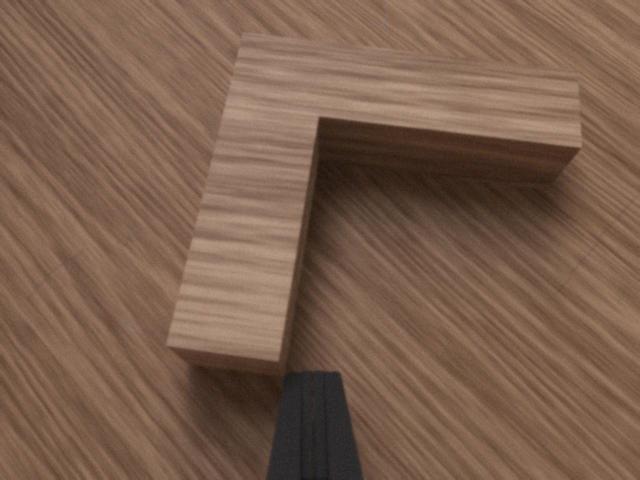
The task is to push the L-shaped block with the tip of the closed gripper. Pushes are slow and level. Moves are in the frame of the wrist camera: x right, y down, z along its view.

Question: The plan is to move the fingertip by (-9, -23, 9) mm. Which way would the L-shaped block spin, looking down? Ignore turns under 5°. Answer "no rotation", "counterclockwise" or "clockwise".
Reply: clockwise

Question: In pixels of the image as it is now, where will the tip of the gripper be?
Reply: (275, 275)

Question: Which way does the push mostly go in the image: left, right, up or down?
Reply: up

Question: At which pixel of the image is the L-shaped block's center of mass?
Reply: (343, 161)
